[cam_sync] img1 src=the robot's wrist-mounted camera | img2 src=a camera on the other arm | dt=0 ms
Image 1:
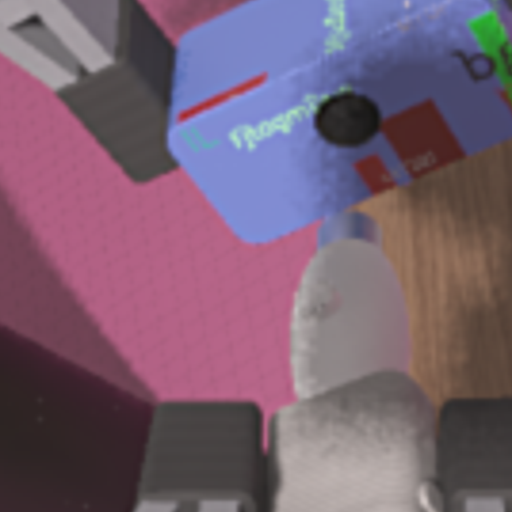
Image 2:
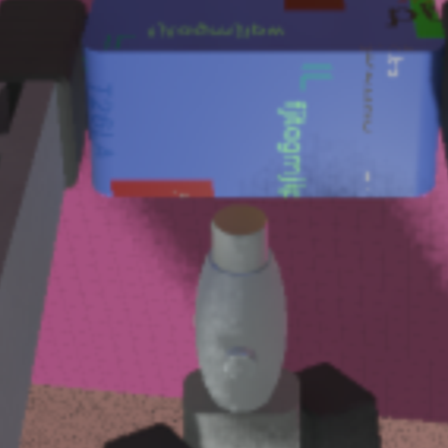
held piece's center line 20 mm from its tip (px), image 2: x=240, y=364
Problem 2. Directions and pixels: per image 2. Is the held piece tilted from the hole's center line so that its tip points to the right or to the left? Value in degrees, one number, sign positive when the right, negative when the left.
0
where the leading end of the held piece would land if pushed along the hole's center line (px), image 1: x=348, y=163
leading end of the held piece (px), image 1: x=349, y=234
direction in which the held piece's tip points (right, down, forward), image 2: [0.00, -0.89, -0.45]
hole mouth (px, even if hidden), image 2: x=262, y=157
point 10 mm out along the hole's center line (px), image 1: x=348, y=185
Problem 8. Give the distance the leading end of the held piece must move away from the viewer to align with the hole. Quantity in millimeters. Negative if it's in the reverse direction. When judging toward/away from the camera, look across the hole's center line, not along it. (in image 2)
-4.6
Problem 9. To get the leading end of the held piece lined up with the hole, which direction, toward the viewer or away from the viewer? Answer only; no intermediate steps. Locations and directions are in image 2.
toward
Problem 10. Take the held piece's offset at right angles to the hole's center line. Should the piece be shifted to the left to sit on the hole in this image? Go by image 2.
No
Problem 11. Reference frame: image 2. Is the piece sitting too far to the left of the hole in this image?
Yes
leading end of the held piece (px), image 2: x=240, y=219
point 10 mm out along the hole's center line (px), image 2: x=262, y=238
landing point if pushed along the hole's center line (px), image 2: x=239, y=134
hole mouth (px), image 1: x=347, y=120
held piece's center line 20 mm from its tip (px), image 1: x=350, y=386
